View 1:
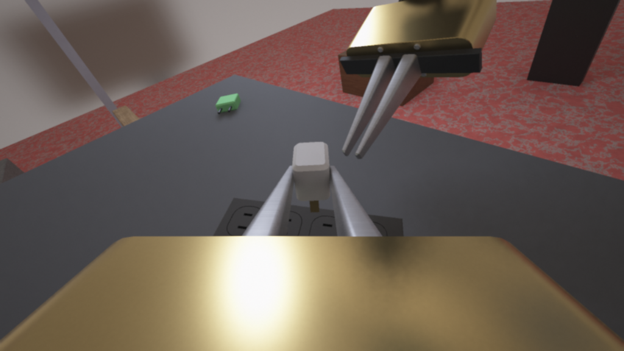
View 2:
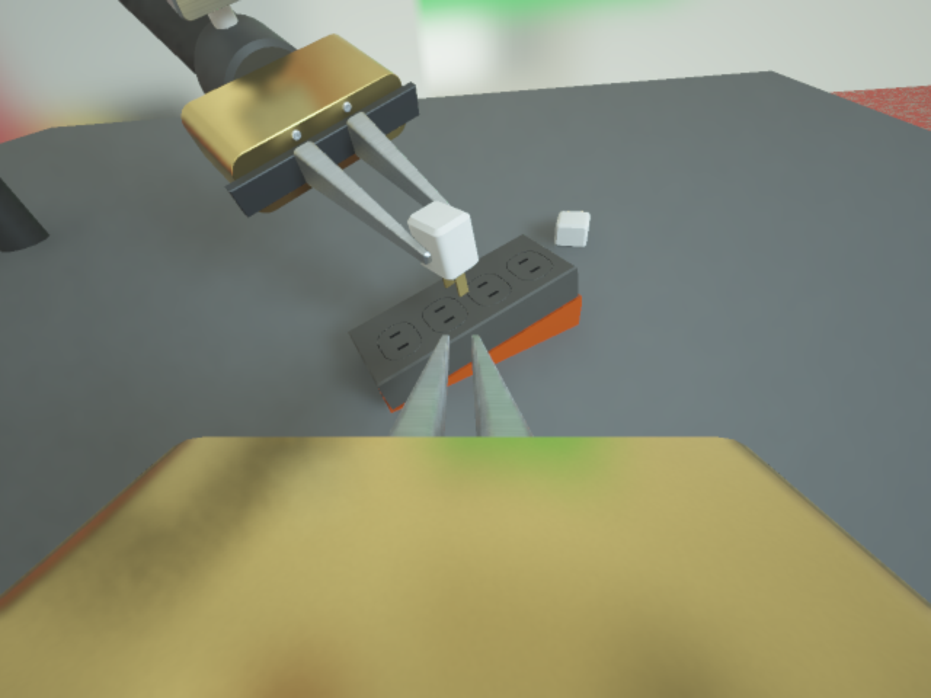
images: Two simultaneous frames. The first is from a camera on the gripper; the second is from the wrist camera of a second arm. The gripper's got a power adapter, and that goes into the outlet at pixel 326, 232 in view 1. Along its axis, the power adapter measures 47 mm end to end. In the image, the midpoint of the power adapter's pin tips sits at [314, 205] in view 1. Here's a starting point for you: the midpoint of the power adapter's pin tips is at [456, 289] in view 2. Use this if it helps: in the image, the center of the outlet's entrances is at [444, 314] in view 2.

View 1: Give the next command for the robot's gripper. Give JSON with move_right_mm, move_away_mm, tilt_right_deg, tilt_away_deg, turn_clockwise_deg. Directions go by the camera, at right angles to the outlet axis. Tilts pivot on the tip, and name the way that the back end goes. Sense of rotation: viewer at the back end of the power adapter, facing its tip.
{"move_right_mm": 8.1, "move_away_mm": -10.1, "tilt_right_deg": 2, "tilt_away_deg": -1, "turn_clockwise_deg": 11}
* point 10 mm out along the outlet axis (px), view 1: [326, 223]
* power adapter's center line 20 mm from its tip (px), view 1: [313, 185]
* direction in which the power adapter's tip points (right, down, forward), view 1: [0.07, 0.75, 0.66]
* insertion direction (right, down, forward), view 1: [0.03, 0.74, 0.67]
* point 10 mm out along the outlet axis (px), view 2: [439, 302]
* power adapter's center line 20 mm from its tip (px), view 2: [449, 260]
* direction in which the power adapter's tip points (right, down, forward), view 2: [0.20, 0.66, 0.72]
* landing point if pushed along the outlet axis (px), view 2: [464, 313]
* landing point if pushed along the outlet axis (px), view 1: [315, 221]
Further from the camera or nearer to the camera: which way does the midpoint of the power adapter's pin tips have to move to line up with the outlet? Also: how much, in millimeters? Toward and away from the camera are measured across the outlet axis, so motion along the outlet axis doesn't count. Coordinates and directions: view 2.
5.5 mm further
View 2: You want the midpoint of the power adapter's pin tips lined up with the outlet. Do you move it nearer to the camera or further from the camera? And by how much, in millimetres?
5.5 mm further
